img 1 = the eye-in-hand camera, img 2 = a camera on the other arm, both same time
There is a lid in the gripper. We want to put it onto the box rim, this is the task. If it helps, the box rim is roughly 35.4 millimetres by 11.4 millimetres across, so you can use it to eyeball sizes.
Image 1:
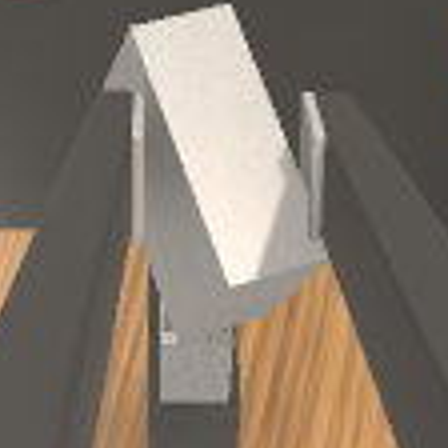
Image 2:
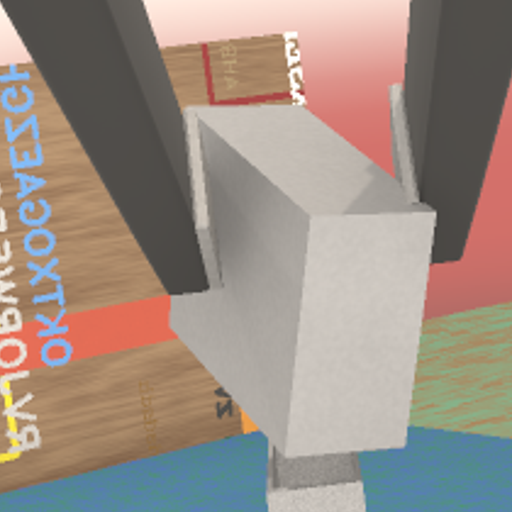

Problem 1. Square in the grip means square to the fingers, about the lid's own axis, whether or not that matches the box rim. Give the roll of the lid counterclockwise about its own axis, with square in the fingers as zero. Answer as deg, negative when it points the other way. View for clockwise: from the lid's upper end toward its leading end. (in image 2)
21
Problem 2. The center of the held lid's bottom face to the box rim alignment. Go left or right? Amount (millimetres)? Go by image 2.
Right, 2.7 mm
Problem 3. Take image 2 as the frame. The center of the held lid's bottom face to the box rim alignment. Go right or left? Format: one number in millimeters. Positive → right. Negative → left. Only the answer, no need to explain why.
2.7
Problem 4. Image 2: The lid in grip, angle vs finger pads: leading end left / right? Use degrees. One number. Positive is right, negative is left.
-13
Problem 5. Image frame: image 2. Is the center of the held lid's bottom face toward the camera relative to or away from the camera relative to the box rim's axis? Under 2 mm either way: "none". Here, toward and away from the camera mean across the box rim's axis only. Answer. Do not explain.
none
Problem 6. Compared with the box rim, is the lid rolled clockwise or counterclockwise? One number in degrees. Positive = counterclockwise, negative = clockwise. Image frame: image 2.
22
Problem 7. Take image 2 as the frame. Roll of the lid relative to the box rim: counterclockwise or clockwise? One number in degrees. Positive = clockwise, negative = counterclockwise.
-22
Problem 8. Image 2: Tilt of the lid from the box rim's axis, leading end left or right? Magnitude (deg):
Left, 12°
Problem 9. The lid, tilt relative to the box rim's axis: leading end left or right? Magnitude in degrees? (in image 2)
Left, 12°
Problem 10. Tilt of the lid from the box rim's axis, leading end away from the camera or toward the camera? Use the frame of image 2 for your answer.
Away
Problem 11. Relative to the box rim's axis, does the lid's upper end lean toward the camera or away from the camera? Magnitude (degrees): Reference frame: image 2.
Toward, 15°
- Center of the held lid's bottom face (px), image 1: (179, 211)
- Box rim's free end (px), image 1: (195, 248)
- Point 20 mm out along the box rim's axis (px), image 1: (198, 175)
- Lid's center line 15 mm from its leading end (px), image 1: (203, 177)
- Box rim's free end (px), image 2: (312, 458)
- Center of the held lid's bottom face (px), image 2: (281, 385)
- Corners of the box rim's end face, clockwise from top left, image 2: (268, 437), (353, 427), (362, 481), (266, 493)
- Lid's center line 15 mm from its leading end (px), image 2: (293, 273)
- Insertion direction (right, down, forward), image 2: [0.11, 0.97, 0.21]
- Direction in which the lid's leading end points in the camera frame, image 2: [-0.13, 0.89, 0.43]
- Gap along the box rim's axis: 9.5 mm
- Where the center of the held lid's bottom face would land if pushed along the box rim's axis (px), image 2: (291, 459)
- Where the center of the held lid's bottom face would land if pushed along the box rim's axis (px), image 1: (178, 245)
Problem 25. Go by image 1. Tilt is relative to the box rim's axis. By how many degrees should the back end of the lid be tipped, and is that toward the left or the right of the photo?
13°, toward the left.
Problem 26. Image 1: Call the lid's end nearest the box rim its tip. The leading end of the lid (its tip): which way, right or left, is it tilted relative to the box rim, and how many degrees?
Left, 13°
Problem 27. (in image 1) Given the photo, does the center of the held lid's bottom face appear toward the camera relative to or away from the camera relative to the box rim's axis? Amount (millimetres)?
Away, 0.6 mm
